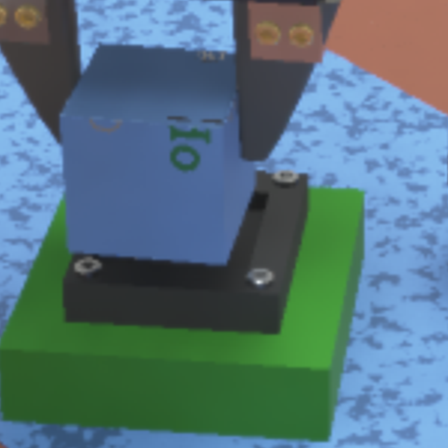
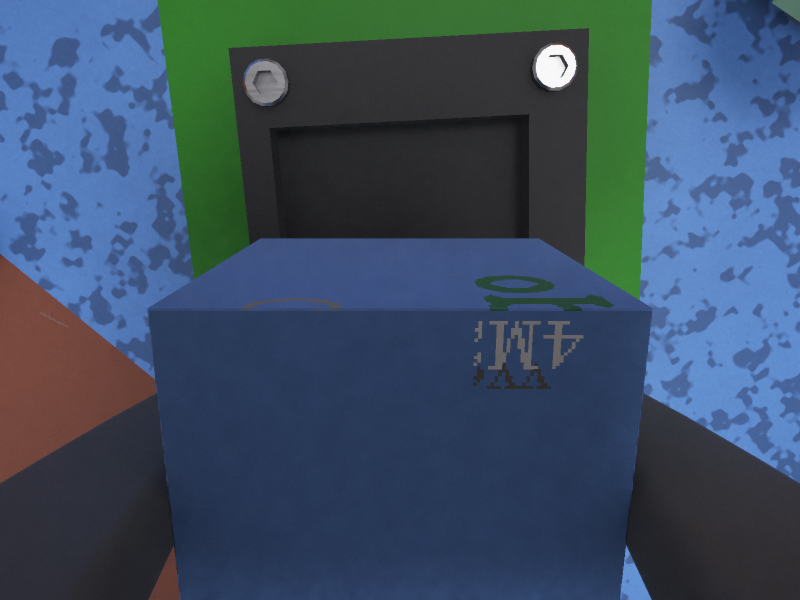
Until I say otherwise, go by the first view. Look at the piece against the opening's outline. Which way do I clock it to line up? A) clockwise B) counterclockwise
B
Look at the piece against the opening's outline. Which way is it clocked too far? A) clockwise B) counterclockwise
A
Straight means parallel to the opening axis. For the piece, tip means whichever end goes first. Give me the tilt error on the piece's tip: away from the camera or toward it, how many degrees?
Away from the camera, 2°
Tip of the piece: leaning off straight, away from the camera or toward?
Away
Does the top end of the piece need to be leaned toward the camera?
No
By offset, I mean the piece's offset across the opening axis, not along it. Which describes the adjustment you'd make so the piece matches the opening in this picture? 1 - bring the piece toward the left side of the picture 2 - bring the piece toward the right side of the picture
2
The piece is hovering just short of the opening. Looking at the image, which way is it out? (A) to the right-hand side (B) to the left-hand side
B
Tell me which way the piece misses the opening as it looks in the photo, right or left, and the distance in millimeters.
Left, 4.7 millimeters
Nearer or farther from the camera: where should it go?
farther
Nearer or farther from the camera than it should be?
nearer
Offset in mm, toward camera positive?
15.8 mm
